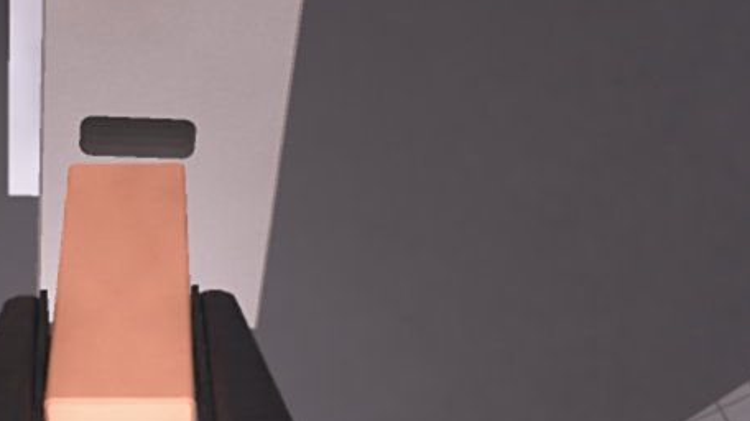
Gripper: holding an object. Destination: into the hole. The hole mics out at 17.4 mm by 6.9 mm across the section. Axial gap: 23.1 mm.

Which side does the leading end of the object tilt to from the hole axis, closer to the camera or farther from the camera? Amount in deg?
farther, 1°

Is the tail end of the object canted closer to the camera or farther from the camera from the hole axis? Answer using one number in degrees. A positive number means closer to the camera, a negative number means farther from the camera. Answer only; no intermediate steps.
+1

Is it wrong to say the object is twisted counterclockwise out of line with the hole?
No

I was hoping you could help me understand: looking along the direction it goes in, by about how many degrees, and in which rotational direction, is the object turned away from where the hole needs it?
4° counterclockwise

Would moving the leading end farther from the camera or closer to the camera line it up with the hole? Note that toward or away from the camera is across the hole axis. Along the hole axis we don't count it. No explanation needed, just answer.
farther

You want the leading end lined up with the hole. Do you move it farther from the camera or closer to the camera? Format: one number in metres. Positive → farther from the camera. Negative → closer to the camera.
+0.007

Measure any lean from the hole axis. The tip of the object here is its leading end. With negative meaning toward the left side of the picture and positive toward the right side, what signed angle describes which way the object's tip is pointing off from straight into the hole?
+2°
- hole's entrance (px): (137, 137)
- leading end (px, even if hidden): (127, 177)
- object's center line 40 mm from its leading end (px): (121, 369)
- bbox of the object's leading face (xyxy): [72, 164, 181, 190]
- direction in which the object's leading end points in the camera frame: [0.01, -0.57, 0.82]
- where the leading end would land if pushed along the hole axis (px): (124, 94)
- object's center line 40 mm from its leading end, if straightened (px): (134, 373)
